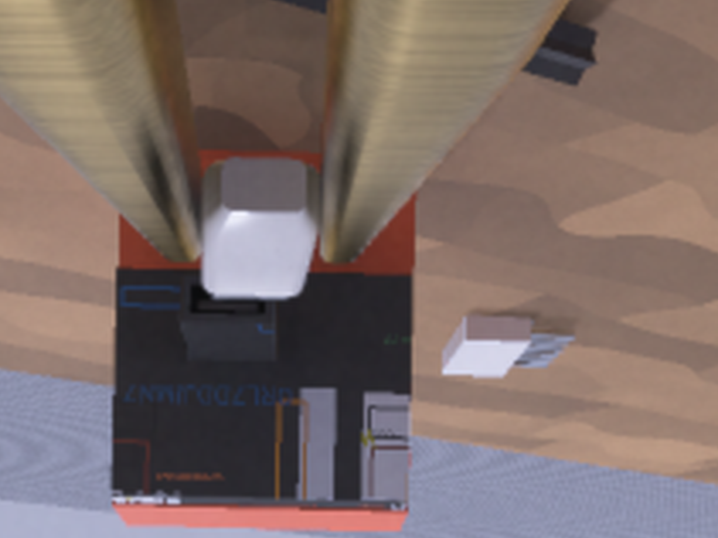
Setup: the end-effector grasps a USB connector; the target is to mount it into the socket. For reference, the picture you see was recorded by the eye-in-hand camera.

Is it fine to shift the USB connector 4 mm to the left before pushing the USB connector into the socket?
No. Tilt the USB connector's back end 3° to the left and 5° away from the viewer, pivoting on its tip. Then make that move, and guide it straight in.
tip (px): (250, 284)
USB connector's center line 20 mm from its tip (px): (255, 249)
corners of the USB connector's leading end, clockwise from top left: (212, 268), (288, 270), (287, 299), (212, 297)
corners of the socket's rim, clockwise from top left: (190, 283), (265, 285), (264, 314), (189, 313)
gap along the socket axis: 7 mm
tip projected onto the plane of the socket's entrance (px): (251, 299)
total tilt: 6°
